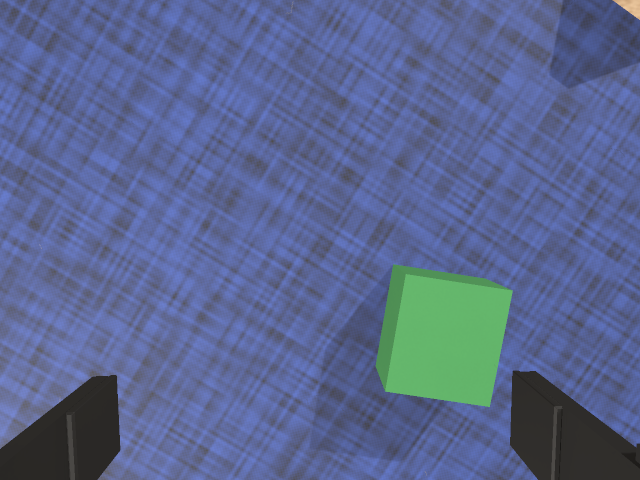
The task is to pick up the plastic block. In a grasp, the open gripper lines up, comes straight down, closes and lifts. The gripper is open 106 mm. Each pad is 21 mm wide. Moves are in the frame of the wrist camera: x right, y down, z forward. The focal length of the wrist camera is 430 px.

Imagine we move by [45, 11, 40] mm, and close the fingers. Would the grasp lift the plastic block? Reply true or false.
true

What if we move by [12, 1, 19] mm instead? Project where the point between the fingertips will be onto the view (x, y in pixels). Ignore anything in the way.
[355, 391]

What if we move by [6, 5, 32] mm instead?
[335, 387]
